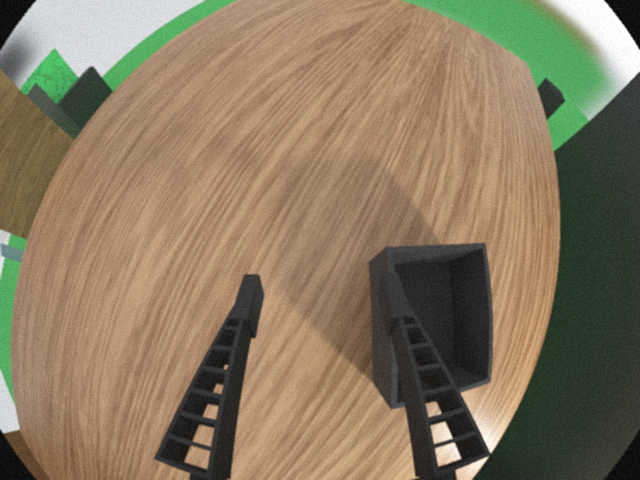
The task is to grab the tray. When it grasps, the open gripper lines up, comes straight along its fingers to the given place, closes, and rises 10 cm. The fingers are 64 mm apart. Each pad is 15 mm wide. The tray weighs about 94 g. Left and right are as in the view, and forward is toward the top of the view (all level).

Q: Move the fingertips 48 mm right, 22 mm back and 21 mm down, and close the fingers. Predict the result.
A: It's held firmly, and lifts cleanly.

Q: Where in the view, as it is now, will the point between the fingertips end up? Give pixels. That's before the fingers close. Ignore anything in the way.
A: (395, 320)

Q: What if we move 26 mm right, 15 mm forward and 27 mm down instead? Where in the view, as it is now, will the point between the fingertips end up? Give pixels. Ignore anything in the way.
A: (360, 264)

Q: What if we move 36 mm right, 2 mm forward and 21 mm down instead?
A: (376, 284)

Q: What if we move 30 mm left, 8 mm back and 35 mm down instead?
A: (277, 299)

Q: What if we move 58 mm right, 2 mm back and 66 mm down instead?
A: (389, 292)
